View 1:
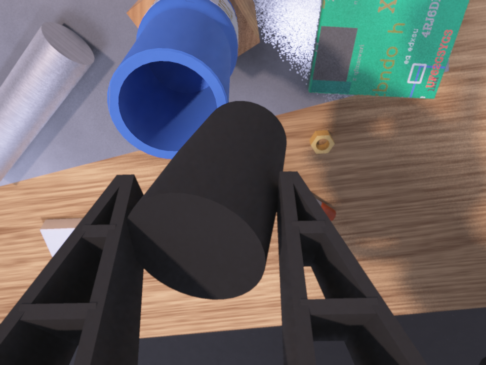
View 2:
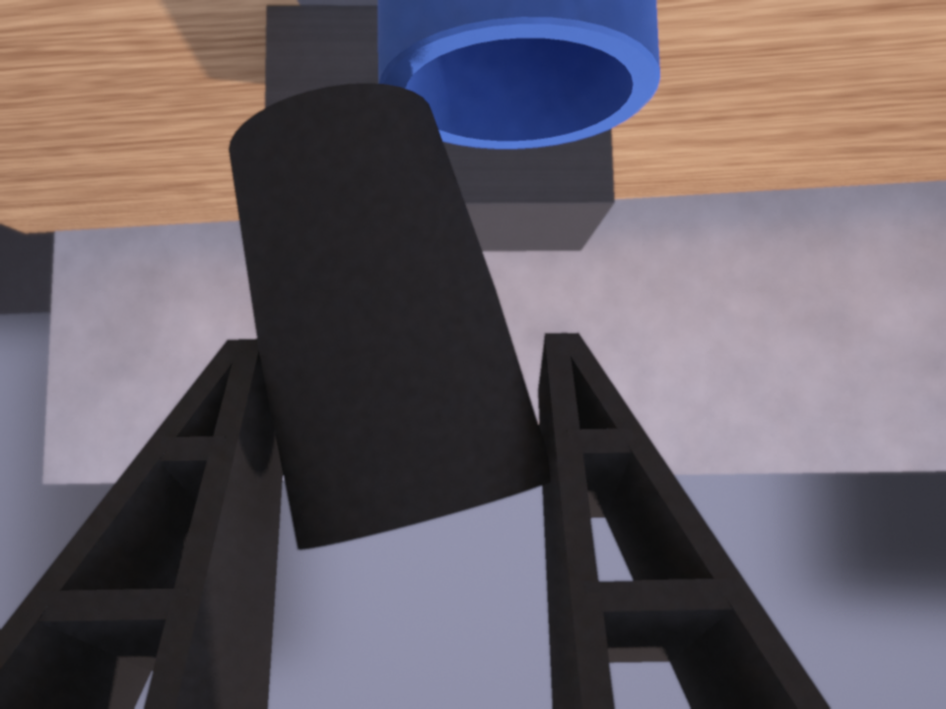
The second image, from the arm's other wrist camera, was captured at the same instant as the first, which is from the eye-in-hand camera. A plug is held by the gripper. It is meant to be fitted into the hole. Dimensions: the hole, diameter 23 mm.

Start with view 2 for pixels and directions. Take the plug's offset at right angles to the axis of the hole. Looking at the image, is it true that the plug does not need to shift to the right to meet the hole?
No

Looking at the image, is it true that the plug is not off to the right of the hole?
Yes

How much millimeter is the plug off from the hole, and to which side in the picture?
18.2 mm to the left

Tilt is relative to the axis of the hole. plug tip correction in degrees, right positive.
13.8

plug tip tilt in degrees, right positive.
-13.8

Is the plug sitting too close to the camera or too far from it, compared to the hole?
Too close

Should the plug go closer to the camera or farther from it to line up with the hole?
Farther

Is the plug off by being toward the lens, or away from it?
Toward the lens, 4.1 mm.
